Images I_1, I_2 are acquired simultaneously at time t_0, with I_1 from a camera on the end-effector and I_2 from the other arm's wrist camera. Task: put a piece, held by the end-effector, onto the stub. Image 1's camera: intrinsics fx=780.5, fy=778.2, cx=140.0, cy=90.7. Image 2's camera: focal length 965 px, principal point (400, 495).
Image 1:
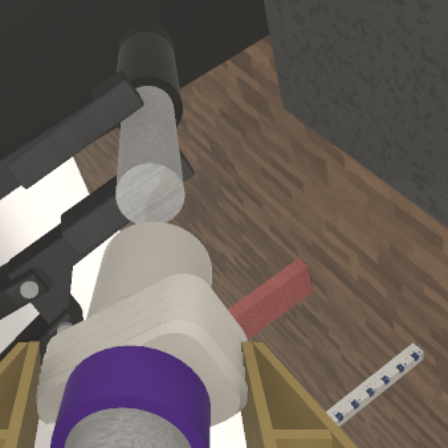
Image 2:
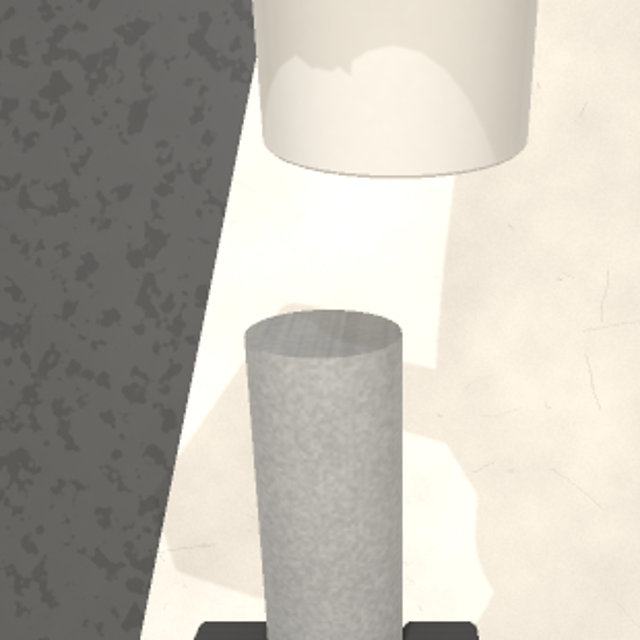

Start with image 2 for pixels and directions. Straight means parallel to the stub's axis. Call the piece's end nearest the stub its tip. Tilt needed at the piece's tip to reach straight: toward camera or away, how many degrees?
Toward, 7°

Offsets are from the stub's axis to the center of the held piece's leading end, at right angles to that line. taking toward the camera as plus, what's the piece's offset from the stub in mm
+4 mm

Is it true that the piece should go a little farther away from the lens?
Yes

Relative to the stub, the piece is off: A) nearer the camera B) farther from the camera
A

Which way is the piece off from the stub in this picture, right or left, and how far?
Right, 6 mm

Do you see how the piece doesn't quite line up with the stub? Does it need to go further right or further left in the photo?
It needs to go further left.

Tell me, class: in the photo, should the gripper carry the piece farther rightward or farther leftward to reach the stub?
It should carry it farther leftward.
